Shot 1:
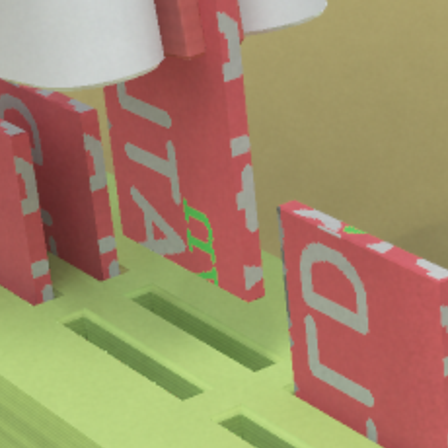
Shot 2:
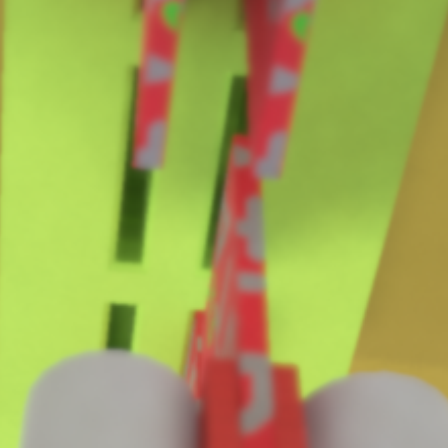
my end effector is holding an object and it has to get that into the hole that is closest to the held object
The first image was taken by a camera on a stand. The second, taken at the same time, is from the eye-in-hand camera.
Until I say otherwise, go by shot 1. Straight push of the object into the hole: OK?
Yes. It's lined up and straight, so push it straight in.
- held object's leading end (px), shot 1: (191, 265)
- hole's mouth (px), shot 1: (200, 325)
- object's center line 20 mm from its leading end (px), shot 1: (169, 80)
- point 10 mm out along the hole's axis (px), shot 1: (190, 237)
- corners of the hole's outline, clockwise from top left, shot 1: (129, 294), (150, 286), (278, 359), (256, 368)
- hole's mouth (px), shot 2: (230, 183)
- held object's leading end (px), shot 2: (228, 236)
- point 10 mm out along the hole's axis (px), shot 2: (232, 262)
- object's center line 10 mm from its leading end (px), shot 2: (230, 324)
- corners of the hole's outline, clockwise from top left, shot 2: (232, 78), (263, 81), (228, 276), (201, 273)
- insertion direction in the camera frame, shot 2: [0.02, -0.61, 0.80]
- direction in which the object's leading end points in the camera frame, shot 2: [0.02, -0.61, 0.80]
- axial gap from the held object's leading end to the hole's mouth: 0.7 cm
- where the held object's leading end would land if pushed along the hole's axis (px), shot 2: (227, 182)
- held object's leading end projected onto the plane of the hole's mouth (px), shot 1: (198, 325)
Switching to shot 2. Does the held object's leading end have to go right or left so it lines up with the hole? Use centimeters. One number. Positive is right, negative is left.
0.0
